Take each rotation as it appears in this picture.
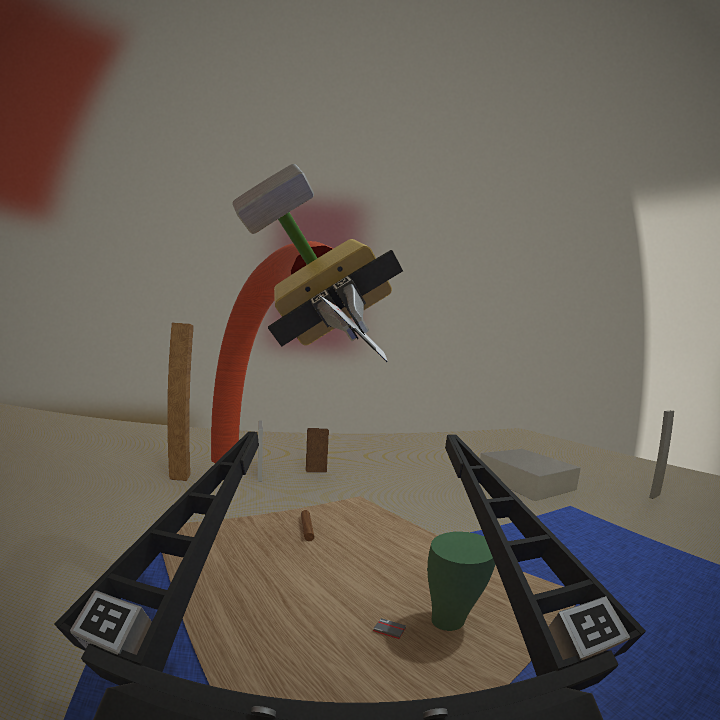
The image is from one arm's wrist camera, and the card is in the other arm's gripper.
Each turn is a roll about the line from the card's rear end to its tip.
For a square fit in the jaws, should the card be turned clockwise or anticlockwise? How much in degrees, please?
14° clockwise
